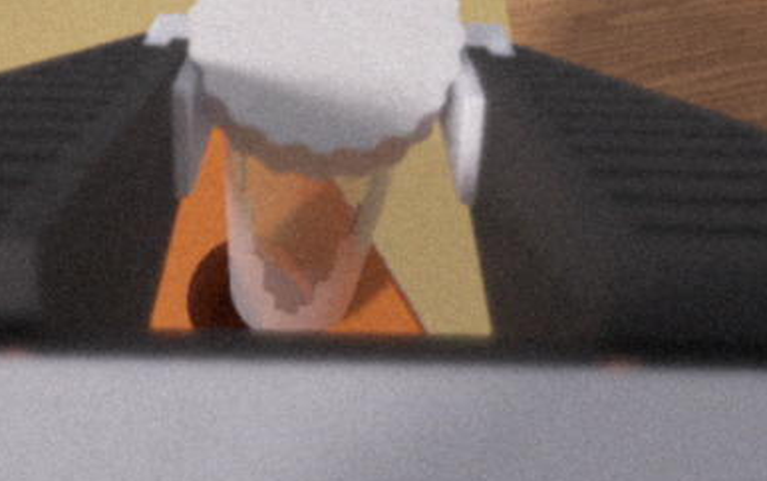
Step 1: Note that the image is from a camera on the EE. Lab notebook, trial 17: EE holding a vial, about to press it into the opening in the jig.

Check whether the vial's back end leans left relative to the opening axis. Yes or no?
no

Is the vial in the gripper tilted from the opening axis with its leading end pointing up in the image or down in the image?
down

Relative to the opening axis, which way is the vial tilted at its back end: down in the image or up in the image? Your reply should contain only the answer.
up

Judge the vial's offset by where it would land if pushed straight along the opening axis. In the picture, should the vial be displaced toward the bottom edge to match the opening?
Yes

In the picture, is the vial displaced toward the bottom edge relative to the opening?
No

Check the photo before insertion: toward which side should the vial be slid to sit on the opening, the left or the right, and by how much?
The left, 9.8 mm

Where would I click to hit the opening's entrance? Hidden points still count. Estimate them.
(249, 296)

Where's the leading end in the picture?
(292, 280)

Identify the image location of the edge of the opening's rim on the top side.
(252, 234)

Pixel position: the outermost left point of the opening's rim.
(186, 296)

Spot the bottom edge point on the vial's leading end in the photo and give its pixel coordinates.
(291, 337)

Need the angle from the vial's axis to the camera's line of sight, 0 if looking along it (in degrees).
16 degrees

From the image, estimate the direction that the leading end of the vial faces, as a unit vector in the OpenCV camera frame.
[-0.10, 0.52, 0.85]

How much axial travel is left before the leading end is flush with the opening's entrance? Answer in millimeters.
Unclear from nearly end-on: roughly 0 to 14 mm. A look from the side would help.

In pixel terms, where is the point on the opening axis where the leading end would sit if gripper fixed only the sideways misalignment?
(246, 289)

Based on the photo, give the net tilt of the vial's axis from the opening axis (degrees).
7 degrees
